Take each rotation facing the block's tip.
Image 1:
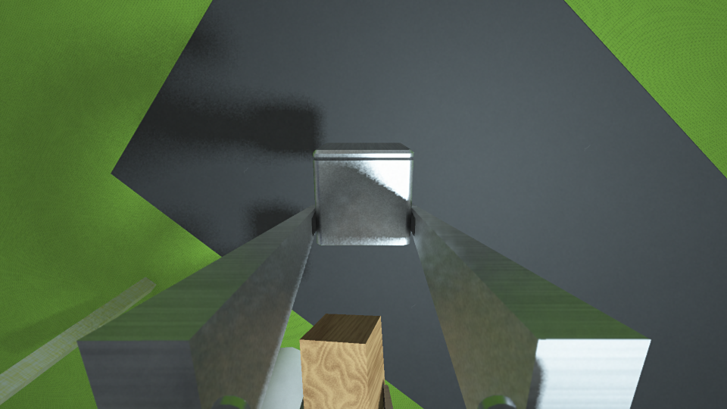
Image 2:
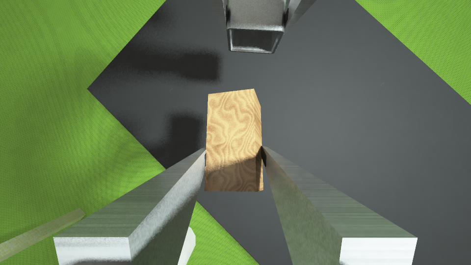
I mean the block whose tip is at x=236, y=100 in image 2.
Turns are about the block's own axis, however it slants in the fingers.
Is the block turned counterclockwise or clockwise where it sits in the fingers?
clockwise
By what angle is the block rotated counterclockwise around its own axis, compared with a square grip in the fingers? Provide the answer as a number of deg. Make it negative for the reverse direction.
-15
